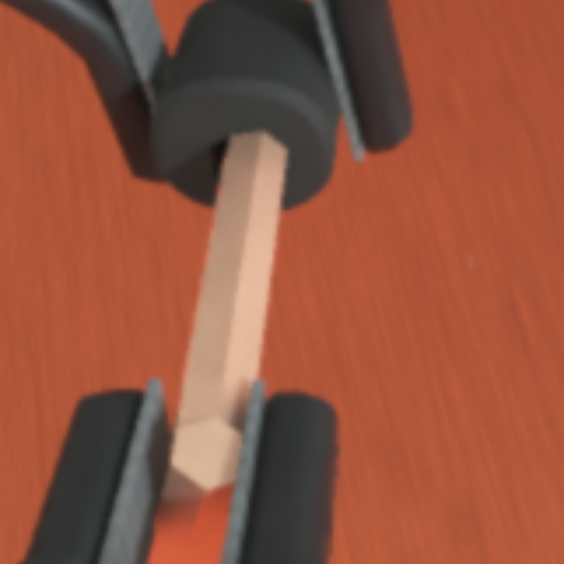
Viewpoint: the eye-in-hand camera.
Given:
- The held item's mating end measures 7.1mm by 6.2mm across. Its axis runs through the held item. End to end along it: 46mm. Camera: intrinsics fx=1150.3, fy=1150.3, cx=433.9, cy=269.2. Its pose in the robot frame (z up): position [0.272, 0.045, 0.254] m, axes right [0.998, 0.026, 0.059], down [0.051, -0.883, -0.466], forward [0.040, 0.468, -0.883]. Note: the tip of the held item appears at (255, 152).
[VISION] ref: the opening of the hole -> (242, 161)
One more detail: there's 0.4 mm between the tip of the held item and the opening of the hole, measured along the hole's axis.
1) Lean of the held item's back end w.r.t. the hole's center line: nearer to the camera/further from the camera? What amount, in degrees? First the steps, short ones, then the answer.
If it were straight, the held item would be seen about 36° from end-on
It's seen about 40° from end-on
Its back end leans 40 - 36 = 4° further from the camera, so its tip points nearer to the camera
Answer: Further, 4 degrees

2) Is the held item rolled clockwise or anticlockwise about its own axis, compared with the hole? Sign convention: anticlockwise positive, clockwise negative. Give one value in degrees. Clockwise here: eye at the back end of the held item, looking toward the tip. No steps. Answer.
-18

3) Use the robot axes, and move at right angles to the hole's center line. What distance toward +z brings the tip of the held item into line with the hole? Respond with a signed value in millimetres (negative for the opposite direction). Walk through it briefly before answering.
Move to the right ≈ -1.2 mm, along [0.98, -0.08, -0.20]
Move further from the camera ≈ 1.8 mm, along [-0.21, -0.36, -0.91]
z: -1.2 × -0.2 + 1.8 × -0.91 = -1.4 mm
Answer: -1.4

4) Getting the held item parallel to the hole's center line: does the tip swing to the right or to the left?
Right

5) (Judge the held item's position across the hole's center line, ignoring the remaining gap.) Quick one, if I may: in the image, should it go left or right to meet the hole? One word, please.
left

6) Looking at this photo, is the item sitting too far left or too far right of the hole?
It's sitting too far right.

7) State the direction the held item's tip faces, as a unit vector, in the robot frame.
[-0.02, 0.96, -0.29]

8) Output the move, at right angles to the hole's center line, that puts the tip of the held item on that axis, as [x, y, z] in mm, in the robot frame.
[-1.6, -0.5, -1.4]

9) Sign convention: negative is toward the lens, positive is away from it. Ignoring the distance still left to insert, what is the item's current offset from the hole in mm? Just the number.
-1.8

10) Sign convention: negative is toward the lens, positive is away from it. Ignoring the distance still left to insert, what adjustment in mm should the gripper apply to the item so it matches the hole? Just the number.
1.8
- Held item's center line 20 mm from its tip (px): (234, 283)
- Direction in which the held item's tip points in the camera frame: [-0.01, -0.71, 0.71]
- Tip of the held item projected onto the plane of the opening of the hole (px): (256, 150)
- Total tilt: 4 degrees
